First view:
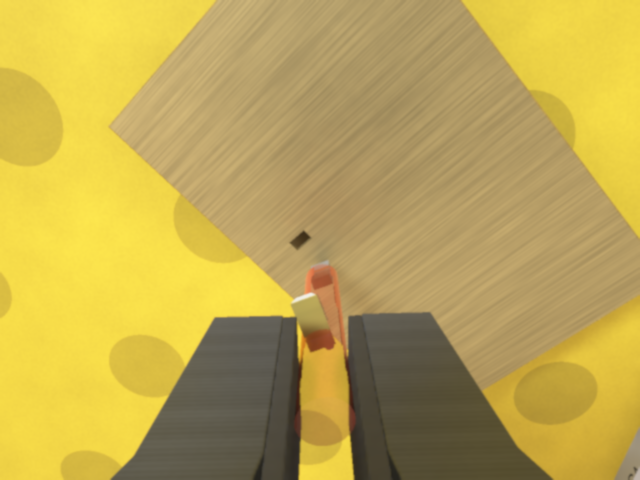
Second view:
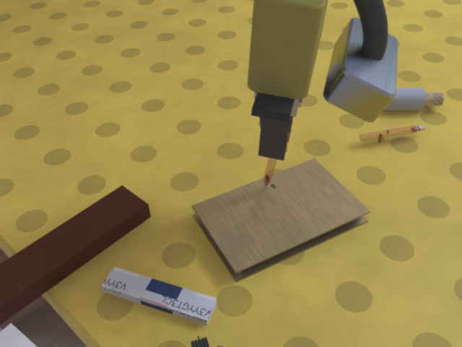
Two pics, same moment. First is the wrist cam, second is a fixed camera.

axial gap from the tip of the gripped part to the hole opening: 1.1 mm
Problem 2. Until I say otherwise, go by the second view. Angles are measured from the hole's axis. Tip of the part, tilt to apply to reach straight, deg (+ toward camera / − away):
5.5°
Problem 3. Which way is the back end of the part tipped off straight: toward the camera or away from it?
The back end is tipped toward the camera.
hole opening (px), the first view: x=300, y=240
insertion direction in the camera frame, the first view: [0.06, -0.40, 0.91]
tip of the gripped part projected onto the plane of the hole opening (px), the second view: x=264, y=189
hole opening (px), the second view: x=273, y=186
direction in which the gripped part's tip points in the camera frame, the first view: [0.00, -0.24, 0.97]
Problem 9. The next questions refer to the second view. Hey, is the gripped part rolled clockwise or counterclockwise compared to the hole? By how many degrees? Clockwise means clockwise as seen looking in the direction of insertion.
22.4° clockwise
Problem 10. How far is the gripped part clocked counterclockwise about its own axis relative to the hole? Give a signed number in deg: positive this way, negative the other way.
-22.4
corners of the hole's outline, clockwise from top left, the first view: x=289, y=242, x=303, y=230, x=312, y=238, x=297, y=250
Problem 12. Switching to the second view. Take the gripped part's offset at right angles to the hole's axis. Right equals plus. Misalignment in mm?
-6.8 mm
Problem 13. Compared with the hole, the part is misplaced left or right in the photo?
Left
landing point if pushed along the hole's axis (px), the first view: x=321, y=262
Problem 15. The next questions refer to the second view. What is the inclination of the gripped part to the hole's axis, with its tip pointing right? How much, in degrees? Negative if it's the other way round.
-9.4
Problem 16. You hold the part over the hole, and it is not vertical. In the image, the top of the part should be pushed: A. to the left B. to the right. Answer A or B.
A
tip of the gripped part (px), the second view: x=264, y=188
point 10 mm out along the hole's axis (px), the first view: x=296, y=258
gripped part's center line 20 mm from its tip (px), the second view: x=269, y=171
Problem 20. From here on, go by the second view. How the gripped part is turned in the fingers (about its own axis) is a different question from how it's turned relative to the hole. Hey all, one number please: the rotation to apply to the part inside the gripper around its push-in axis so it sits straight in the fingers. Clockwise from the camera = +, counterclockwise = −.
19.2°
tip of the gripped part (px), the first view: x=321, y=264
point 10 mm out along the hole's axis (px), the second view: x=273, y=177
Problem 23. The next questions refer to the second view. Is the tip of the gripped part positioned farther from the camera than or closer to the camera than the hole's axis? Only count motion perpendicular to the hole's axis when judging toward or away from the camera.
closer
